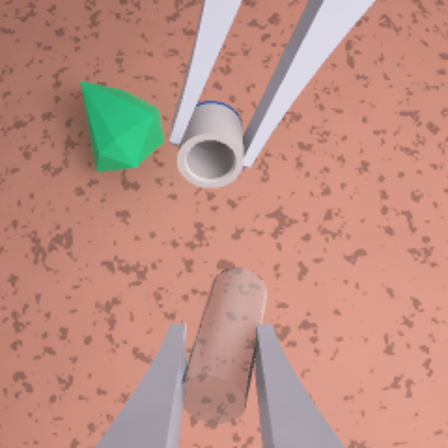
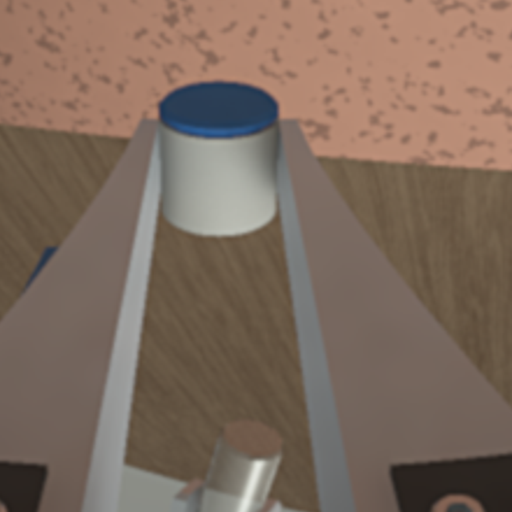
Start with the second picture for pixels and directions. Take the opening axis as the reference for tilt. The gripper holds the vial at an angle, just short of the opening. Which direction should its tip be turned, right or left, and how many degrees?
Left, 12.2 degrees
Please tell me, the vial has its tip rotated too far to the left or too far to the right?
Too far to the right.
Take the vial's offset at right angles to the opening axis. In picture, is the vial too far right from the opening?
Yes
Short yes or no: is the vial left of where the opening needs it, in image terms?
No
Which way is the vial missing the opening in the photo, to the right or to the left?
It's missing it to the right.
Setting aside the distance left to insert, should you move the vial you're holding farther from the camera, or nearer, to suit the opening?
Farther
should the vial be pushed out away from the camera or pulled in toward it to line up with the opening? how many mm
pushed out away from the camera, 4.4 mm
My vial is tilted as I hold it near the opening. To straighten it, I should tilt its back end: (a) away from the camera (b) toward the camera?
a
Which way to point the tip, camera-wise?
Toward the camera.
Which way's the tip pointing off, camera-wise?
Away from the camera.
